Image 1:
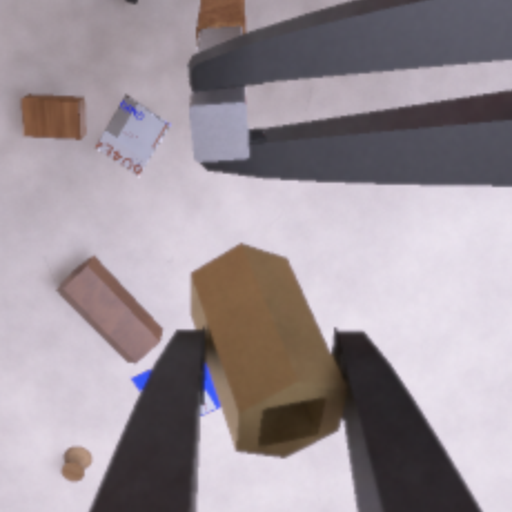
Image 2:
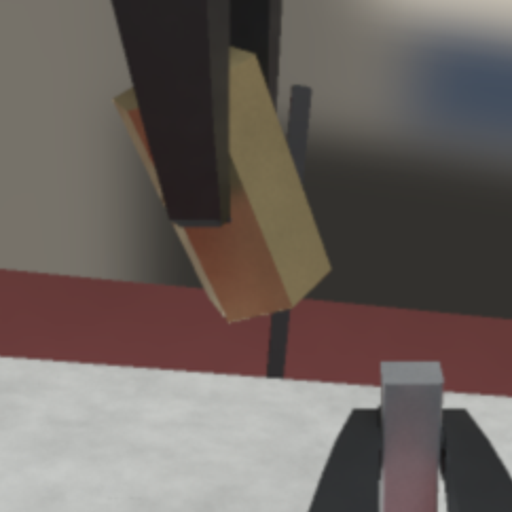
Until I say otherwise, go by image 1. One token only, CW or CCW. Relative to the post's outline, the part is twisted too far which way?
CW
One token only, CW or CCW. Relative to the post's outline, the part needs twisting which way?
CCW
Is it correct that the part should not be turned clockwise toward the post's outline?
Yes
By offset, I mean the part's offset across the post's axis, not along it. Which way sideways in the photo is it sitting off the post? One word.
right
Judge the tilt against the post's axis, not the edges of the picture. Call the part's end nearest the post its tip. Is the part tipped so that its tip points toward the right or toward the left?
Its tip points toward the left.
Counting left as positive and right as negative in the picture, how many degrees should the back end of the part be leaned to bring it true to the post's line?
15°
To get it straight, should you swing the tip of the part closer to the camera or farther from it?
farther
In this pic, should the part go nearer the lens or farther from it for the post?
Nearer
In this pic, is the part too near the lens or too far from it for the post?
Too far
